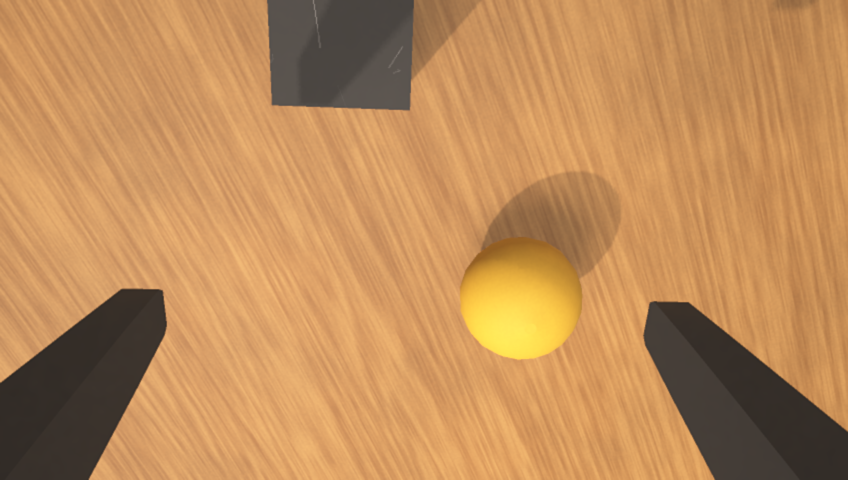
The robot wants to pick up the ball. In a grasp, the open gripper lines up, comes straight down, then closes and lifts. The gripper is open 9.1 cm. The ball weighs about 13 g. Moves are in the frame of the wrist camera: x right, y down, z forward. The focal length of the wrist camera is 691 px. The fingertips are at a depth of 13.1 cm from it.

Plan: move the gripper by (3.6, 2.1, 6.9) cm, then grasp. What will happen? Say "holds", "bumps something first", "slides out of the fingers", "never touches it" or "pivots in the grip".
slides out of the fingers
